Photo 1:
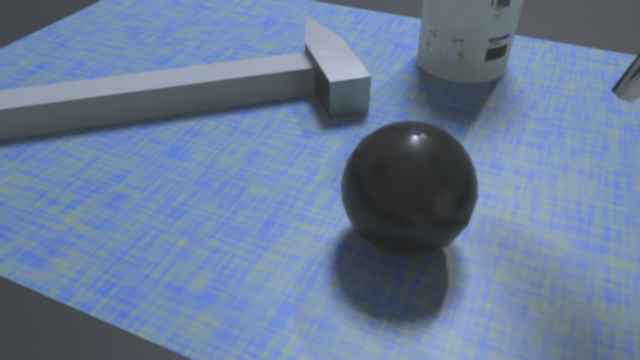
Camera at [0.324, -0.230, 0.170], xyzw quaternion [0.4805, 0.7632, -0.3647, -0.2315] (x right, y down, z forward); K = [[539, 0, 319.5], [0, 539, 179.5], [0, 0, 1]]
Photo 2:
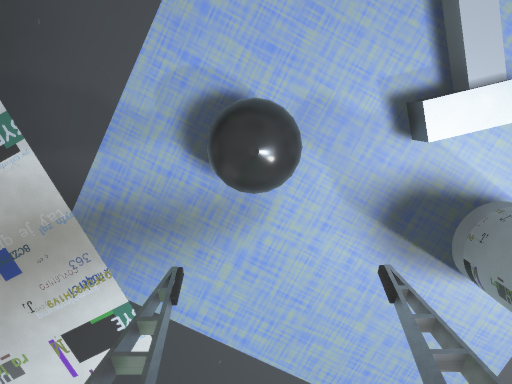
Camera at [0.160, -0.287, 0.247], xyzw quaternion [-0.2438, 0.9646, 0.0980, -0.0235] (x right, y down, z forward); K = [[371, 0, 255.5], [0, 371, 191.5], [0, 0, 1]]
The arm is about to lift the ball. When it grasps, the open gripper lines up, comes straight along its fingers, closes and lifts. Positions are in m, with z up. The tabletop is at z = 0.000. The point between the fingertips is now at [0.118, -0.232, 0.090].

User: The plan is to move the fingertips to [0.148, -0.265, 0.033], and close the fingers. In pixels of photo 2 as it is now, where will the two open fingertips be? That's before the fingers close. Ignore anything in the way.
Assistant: [182, 161] and [333, 160]

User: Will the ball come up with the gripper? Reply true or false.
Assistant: true

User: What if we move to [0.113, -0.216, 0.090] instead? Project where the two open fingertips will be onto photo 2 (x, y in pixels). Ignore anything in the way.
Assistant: [179, 303] and [369, 302]

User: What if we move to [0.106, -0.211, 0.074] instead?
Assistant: [192, 302] and [366, 301]
